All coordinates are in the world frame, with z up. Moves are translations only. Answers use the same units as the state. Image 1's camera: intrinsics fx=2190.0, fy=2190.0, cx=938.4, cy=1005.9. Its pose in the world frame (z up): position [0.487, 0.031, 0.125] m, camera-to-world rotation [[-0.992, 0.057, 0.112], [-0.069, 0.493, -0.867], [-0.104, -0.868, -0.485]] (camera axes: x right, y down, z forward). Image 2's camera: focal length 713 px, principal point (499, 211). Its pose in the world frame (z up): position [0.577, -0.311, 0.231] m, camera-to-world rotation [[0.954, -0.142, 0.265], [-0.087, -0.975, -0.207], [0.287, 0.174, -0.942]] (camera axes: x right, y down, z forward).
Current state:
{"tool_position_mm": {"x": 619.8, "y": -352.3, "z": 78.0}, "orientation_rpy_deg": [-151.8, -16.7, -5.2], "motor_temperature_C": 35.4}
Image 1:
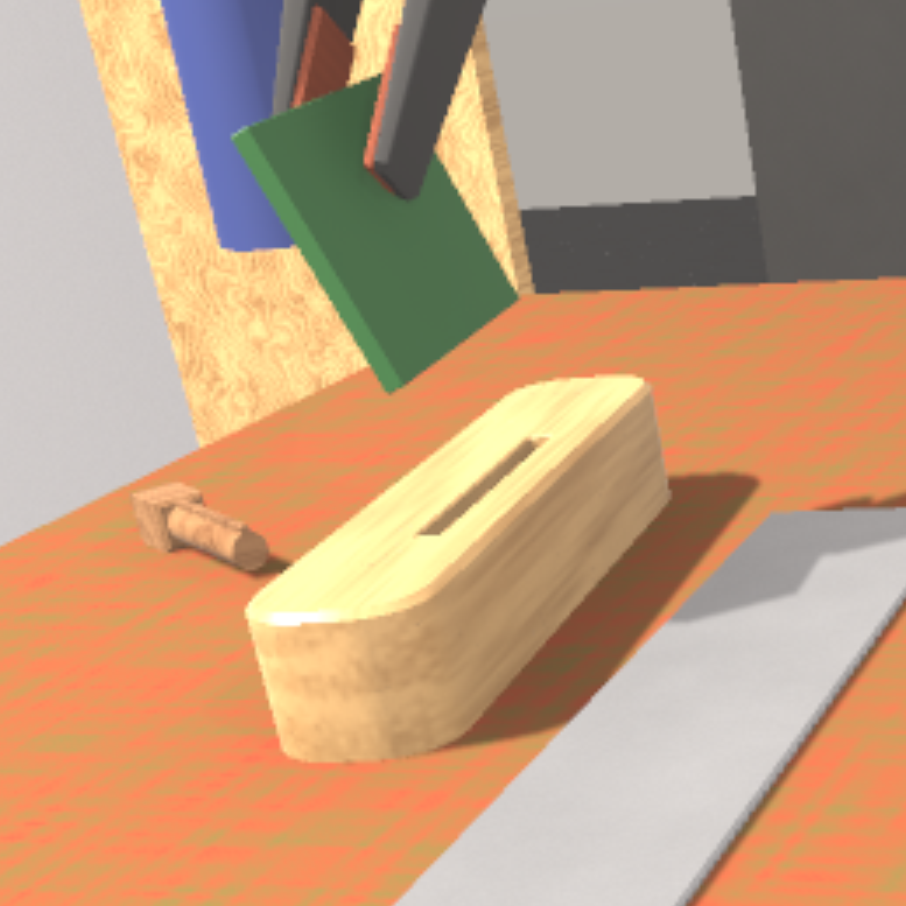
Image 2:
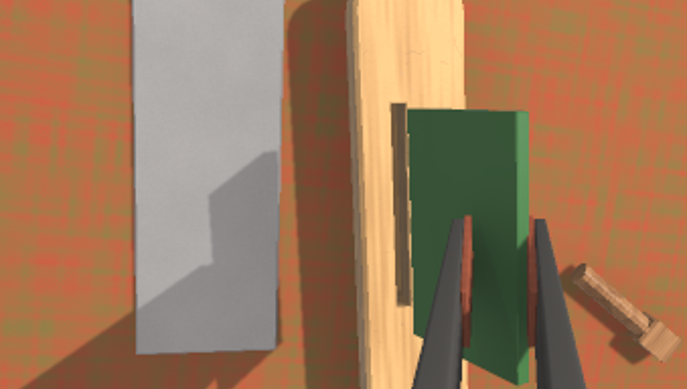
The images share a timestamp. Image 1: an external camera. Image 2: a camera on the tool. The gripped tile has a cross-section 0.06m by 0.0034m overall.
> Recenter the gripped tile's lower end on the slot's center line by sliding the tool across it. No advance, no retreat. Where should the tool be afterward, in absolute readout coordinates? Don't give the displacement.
{"x": 619.7, "y": -352.4, "z": 78.0}
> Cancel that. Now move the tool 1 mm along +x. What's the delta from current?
{"x": 1.0, "y": 0.0, "z": 0.0}
